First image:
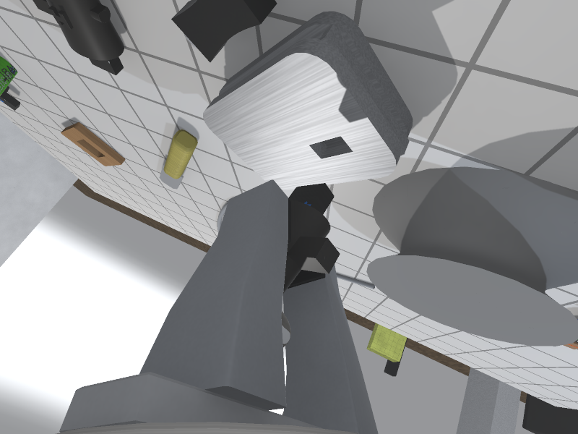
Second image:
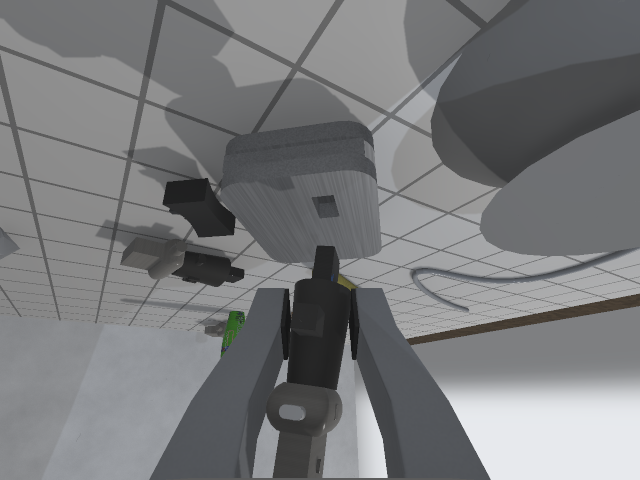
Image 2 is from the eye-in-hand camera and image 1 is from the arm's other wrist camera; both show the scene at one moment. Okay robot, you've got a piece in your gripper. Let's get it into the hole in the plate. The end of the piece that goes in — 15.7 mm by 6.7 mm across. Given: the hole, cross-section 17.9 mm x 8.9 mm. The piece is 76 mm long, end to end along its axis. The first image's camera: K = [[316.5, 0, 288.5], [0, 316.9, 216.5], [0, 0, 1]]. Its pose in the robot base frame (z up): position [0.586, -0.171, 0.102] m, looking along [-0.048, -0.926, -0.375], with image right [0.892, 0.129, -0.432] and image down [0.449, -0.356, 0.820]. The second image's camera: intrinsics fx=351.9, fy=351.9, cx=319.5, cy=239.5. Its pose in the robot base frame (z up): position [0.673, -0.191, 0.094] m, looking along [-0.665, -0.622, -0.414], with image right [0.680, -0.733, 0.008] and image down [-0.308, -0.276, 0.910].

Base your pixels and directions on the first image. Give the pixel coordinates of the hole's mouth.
(330, 148)
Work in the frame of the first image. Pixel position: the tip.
(315, 190)
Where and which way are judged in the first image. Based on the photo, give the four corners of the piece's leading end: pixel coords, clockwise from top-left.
(297, 186), (325, 182), (334, 195), (306, 197)
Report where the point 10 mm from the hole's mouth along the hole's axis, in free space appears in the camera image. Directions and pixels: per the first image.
(320, 166)
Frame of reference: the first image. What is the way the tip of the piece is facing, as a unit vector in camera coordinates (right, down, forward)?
[0.51, -0.73, 0.45]
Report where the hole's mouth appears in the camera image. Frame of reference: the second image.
(326, 207)
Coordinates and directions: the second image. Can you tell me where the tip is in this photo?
(328, 253)
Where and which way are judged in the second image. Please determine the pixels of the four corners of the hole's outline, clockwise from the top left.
(311, 197), (333, 194), (339, 216), (319, 218)
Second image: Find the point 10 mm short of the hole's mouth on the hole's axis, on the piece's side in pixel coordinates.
(326, 229)
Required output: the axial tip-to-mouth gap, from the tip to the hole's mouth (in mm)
21.6 mm
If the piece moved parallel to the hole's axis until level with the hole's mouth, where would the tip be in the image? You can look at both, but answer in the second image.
(327, 204)
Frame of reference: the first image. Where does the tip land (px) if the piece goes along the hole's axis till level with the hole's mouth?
(336, 149)
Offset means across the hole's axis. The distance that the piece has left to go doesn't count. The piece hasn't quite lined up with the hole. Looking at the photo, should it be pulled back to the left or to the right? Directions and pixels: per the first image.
It should be pulled back to the left.
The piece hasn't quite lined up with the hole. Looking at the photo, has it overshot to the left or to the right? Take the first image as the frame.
It has overshot to the right.
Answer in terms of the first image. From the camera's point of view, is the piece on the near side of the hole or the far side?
The near side.
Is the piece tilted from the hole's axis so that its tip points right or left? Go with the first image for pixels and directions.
Right
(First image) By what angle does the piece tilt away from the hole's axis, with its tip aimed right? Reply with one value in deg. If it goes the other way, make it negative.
6.1
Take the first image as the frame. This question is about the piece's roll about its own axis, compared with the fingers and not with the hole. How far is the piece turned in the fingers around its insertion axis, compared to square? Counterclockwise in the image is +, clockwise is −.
9.5°
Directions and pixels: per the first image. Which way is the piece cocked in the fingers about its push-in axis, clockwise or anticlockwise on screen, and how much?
anticlockwise, 9.5°
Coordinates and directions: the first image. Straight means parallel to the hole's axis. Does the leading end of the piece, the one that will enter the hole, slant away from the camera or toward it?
away
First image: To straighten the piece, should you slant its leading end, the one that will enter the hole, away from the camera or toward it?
toward
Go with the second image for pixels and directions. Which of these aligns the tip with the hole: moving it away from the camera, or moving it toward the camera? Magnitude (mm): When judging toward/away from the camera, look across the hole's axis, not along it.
Away, 2.7 mm
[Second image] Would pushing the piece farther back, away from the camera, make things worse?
No
